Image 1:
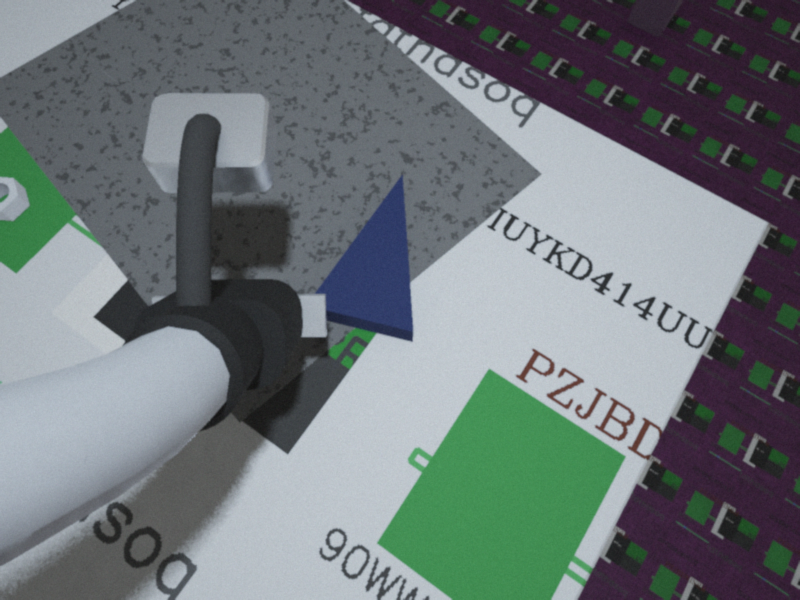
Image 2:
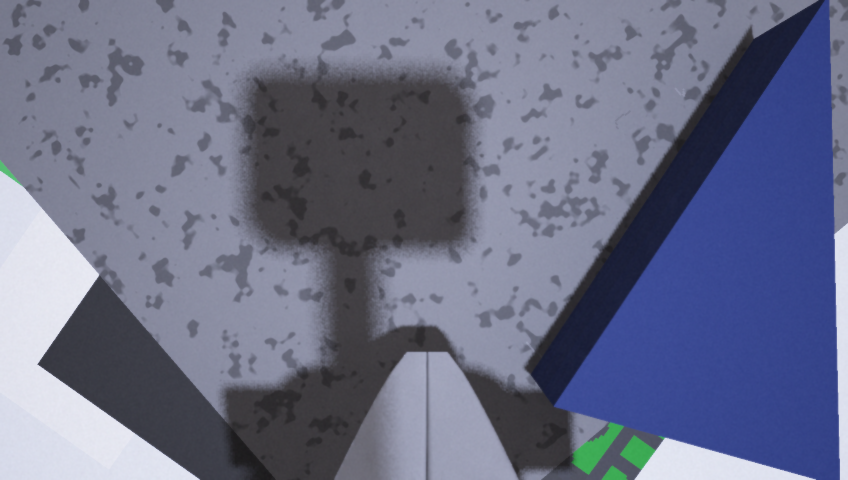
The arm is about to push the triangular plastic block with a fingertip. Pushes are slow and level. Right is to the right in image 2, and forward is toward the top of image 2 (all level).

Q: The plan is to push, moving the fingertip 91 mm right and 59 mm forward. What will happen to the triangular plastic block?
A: It slides, and turns clockwise by about 15° (seen from above).
